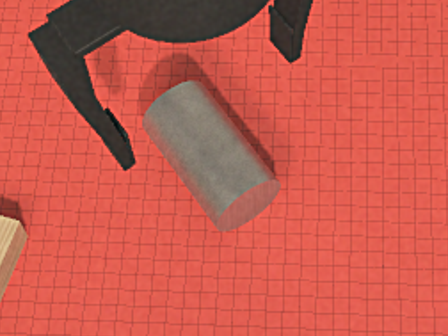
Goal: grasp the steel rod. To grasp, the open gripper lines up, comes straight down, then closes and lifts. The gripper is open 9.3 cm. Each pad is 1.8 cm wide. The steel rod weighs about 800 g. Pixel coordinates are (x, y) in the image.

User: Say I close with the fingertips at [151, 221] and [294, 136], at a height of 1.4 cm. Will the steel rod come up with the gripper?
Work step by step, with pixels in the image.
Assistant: Way in: clear.
The fingers overlap it by 2.8 cm from their tips.
Width at the pads: 4.2 cm
Once gripped, the pads press on it head-on.
Weight: about 800 g
Center of mass: [210, 155], 1.3 cm horizontally from the middle of where it's gripped
The pads can hold that.
Answer: Yes.
